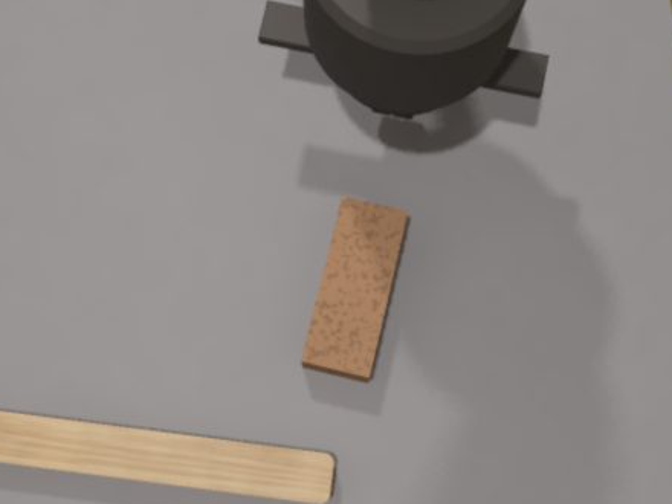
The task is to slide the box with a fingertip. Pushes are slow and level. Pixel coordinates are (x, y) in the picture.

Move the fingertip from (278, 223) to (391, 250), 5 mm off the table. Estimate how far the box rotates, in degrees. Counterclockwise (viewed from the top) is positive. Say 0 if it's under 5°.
-45
